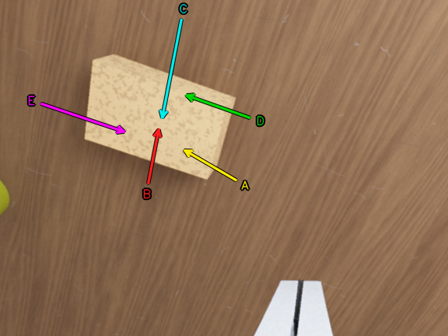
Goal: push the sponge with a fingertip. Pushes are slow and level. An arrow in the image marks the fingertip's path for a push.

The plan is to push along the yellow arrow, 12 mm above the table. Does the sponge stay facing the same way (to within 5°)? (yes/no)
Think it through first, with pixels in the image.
The push goes from [235, 180] to [185, 150].
In the image, it goes mostly left.
The center of mass is at [161, 117].
The push's line passes below the center of mass.
Pushing left, below the center of mass, turns it clockwise.
Answer: no
